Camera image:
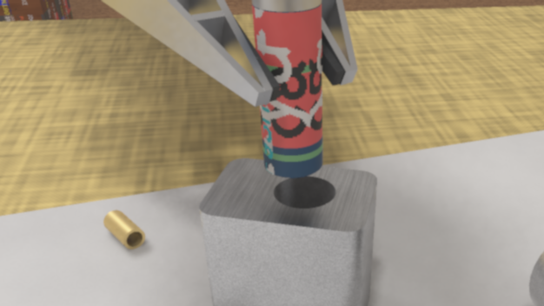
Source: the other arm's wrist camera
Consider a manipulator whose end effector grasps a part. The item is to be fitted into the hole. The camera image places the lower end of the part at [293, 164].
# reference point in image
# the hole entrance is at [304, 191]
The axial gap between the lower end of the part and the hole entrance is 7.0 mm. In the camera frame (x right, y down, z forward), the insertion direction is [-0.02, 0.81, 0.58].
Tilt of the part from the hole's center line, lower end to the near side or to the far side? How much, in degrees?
0°
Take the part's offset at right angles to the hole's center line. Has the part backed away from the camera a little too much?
Yes
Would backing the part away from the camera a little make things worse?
Yes
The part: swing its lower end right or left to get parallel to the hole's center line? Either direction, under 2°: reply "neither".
neither
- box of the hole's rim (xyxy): [273, 176, 335, 208]
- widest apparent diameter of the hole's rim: 62 px
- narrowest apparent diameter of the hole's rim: 32 px
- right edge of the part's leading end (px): [322, 163]
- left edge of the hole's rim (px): [273, 192]
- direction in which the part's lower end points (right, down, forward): [-0.01, 0.81, 0.58]
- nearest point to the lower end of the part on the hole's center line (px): [304, 166]
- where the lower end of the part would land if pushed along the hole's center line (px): [294, 189]
